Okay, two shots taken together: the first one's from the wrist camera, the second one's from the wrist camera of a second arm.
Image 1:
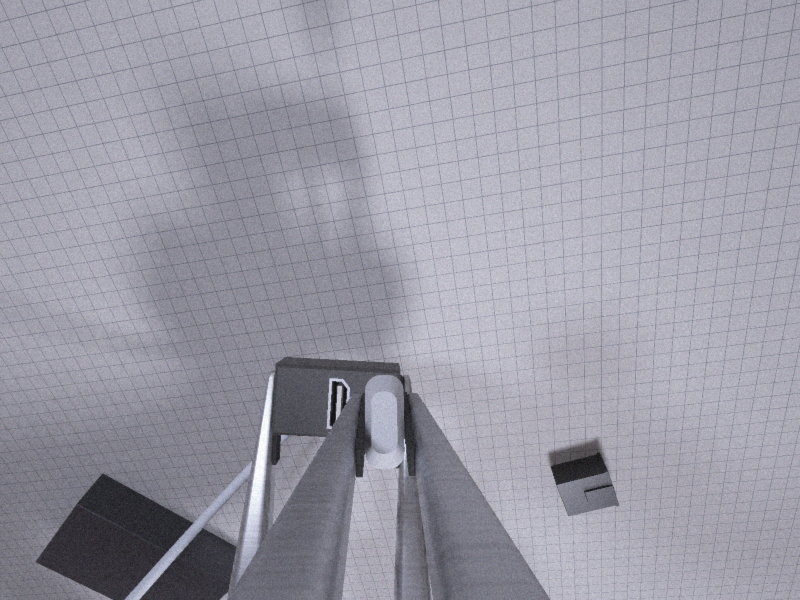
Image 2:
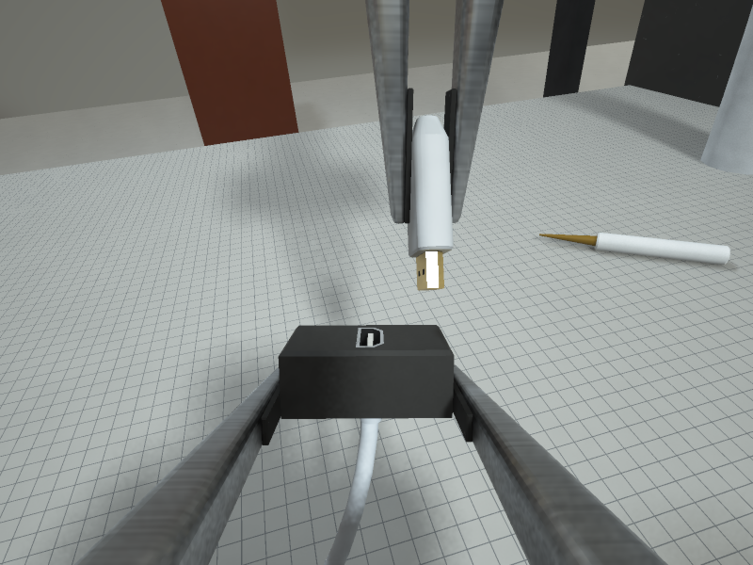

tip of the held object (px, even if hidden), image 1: [386, 416]
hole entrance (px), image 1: [338, 403]
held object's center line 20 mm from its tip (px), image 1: [385, 418]
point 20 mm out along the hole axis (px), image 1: [331, 421]
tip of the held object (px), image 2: [431, 289]
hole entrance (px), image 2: [370, 336]
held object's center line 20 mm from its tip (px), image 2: [427, 209]
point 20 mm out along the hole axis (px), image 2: [369, 258]
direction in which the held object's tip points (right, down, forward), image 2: [0.03, 1.00, -0.04]
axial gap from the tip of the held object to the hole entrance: 12.1 mm
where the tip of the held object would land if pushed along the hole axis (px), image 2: [430, 336]
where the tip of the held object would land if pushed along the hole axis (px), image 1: [385, 406]
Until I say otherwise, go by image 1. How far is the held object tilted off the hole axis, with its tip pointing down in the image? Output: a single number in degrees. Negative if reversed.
13
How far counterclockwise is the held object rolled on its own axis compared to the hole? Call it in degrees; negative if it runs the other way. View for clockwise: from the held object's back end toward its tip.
4
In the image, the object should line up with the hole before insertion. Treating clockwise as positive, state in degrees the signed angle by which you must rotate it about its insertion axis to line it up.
+4°
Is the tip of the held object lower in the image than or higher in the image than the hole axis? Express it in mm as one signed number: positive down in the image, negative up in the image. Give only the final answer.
0.9
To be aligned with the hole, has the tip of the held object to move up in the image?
yes
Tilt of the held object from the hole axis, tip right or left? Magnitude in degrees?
right, 1°
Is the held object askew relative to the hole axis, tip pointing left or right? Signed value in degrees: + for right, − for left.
1
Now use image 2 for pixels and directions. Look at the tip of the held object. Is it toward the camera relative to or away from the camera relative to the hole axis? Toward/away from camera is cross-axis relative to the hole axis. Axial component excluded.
away
